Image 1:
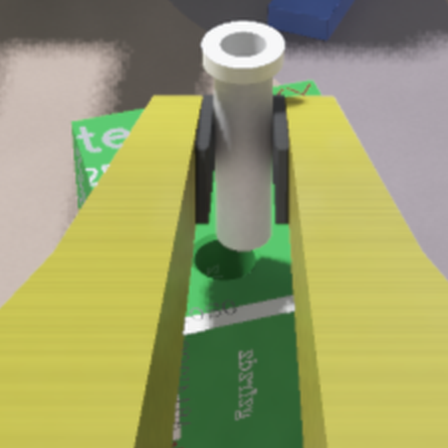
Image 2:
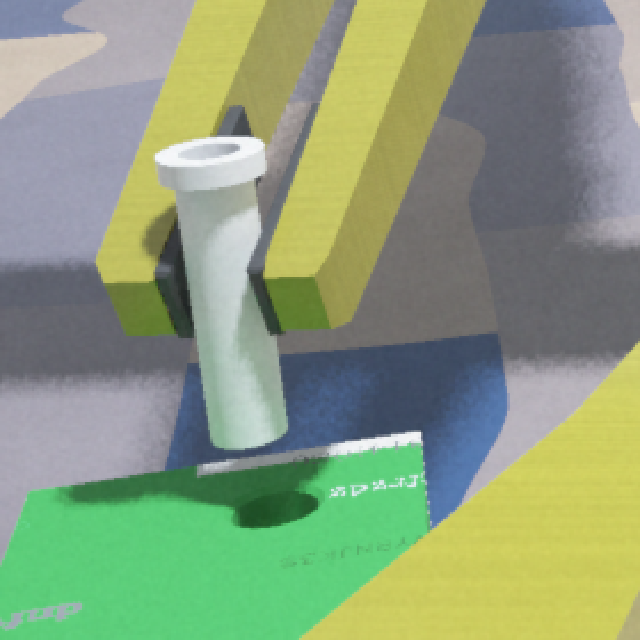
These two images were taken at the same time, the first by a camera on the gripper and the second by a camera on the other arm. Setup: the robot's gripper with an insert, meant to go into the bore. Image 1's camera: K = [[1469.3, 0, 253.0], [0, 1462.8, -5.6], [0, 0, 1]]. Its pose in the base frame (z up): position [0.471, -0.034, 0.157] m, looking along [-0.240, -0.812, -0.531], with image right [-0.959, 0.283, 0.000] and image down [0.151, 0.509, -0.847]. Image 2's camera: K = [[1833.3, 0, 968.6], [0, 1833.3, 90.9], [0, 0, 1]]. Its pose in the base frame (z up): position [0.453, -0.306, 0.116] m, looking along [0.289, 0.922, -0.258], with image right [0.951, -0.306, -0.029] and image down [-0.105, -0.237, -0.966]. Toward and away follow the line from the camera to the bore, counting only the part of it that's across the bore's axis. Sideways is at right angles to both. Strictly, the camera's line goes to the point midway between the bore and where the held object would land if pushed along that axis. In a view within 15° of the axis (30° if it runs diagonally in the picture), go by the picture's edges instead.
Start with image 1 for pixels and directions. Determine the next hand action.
Move the insert 2.2 mm left and 2.4 mm to the far side. Then guide it straight in.
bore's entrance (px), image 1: [224, 255]
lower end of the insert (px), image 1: [244, 232]
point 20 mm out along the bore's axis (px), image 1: [222, 113]
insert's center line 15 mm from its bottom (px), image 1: [243, 122]
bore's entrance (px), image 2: [274, 505]
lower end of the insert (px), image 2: [249, 433]
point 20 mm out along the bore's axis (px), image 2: [243, 281]
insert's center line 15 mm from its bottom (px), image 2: [226, 265]
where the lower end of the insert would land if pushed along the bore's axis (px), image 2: [258, 493]
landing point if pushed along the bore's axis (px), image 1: [244, 270]
